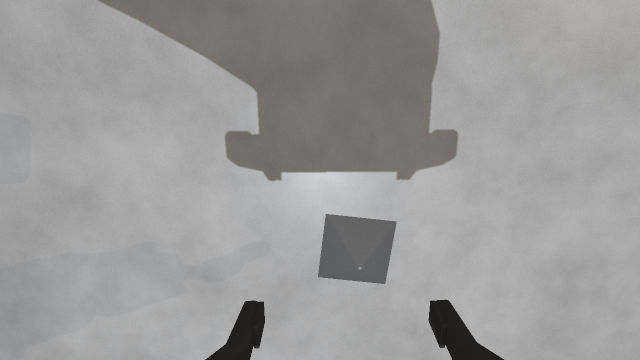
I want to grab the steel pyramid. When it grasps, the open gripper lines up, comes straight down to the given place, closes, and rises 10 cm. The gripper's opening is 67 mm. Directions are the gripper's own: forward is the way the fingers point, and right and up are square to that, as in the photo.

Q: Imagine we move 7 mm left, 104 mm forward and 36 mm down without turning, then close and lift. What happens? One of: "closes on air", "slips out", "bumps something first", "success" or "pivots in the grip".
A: bumps something first

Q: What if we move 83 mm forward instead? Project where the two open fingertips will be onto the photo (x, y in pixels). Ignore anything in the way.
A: [283, 228] and [392, 227]
